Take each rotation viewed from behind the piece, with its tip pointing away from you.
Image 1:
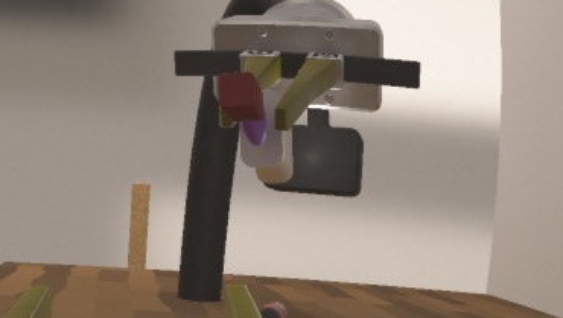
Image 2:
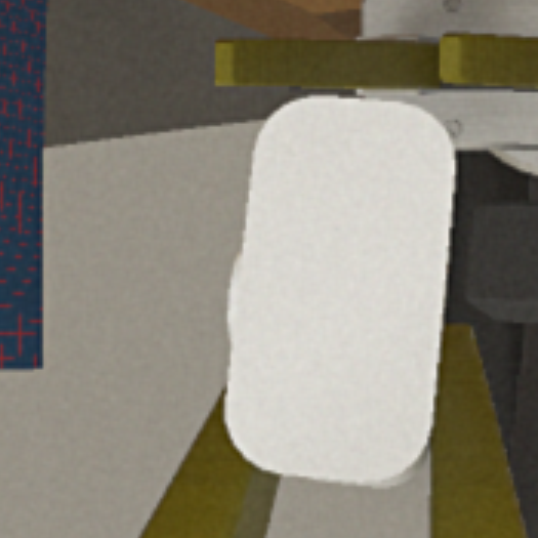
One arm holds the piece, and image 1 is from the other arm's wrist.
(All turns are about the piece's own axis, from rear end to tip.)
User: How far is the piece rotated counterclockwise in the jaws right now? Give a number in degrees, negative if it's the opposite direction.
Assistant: -5.7

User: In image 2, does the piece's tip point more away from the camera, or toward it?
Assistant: Away
